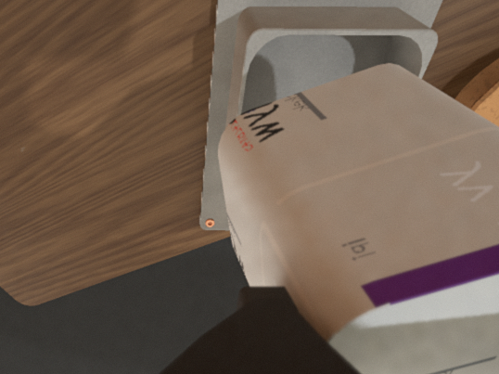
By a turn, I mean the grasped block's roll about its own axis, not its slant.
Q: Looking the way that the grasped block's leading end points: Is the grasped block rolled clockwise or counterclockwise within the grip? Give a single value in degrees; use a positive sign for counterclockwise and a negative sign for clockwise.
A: +14.8

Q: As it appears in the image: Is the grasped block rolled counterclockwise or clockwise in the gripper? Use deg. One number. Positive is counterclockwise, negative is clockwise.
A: +14.8

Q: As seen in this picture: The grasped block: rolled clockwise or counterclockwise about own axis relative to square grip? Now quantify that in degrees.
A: counterclockwise, 14.8°

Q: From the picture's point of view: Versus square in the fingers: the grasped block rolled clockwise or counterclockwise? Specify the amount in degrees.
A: counterclockwise, 14.8°
